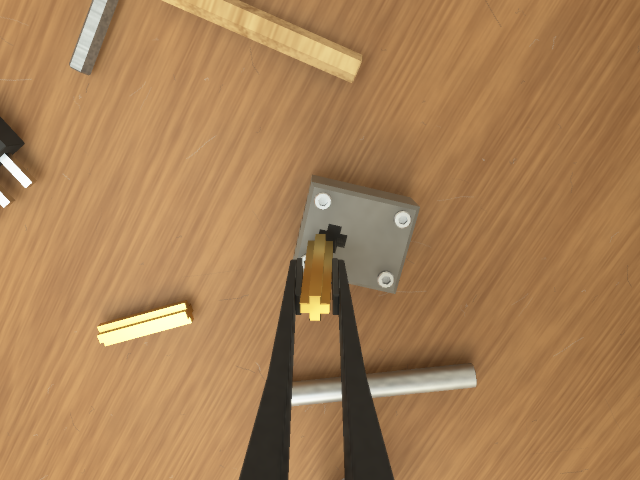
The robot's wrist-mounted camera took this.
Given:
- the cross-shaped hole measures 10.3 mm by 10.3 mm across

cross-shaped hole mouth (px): (332, 238)
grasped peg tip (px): (320, 244)
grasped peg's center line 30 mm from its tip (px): (316, 292)
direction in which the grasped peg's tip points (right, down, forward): [0.05, -0.49, 0.87]
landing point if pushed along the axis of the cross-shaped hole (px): (320, 243)
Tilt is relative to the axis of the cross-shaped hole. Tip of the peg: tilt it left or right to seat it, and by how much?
Left by 3°
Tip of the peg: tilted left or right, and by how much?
Right by 3°
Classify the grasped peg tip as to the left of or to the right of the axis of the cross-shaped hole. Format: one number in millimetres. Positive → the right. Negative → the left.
-4.2
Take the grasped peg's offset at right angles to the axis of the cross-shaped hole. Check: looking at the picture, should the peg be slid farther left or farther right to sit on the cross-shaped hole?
Farther right
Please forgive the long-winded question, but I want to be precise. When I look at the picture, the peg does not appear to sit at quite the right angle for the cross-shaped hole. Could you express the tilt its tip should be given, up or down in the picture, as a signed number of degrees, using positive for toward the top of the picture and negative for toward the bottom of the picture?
-15°
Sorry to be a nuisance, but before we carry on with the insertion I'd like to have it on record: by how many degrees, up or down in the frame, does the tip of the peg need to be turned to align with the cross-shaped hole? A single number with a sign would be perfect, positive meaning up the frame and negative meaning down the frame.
-15°
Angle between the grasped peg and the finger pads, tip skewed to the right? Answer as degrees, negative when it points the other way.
3
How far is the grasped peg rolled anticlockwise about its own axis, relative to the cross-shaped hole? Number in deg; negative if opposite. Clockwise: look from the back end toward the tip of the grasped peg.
13
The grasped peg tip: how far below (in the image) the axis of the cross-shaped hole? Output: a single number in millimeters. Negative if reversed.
1.7
